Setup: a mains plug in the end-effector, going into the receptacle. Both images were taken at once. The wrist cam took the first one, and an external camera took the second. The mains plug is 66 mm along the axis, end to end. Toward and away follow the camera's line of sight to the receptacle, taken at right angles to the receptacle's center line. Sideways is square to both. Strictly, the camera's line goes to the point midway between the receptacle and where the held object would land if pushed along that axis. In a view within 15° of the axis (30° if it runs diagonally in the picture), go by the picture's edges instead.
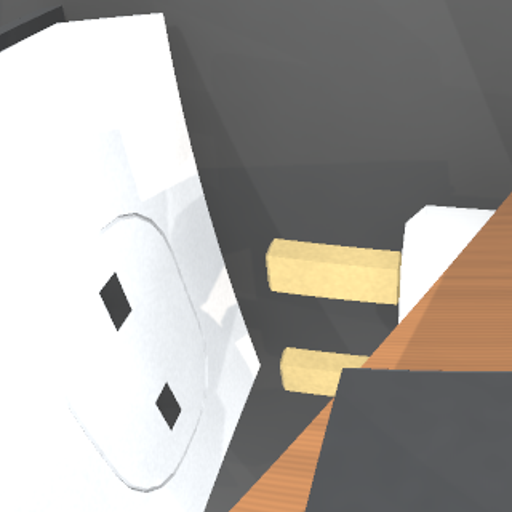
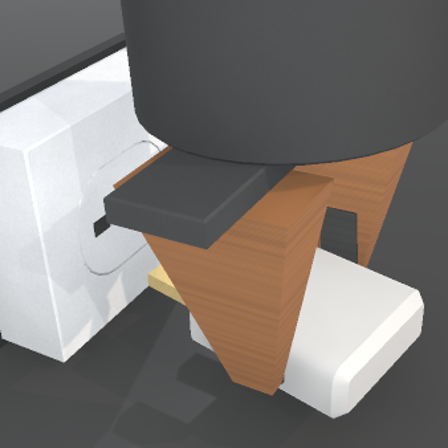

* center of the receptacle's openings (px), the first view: [143, 358]
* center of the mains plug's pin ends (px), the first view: [276, 320]
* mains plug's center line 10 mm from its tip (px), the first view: [341, 328]
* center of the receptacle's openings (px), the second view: [125, 207]
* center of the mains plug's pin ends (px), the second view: [181, 255]
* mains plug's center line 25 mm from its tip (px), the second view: [251, 289]
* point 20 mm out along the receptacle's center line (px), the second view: [183, 221]
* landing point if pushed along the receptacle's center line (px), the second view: [130, 241]
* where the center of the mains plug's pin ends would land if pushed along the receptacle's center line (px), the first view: [173, 310]

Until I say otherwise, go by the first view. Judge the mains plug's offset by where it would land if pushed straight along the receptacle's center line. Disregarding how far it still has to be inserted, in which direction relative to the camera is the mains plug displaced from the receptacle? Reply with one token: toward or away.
away

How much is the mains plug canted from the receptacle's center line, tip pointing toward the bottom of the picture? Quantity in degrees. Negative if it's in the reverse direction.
-3

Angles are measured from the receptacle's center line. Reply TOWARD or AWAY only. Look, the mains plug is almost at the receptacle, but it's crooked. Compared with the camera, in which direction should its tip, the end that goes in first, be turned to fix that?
AWAY

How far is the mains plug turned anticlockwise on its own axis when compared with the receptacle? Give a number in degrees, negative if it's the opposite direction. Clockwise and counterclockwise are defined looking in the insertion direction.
0

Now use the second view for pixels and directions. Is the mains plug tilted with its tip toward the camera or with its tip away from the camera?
It's tilted 4° with its tip away from the camera.
